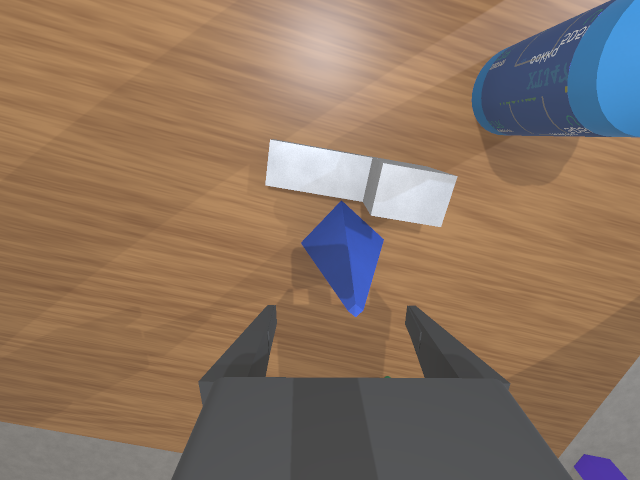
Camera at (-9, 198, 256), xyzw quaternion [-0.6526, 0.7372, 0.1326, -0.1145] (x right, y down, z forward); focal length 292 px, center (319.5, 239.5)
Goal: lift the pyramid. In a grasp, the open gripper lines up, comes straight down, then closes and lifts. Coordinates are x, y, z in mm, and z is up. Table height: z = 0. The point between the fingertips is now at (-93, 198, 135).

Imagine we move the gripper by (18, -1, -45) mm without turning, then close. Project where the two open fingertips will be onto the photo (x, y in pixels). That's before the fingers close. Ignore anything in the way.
(283, 246) and (386, 246)

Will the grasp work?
No.
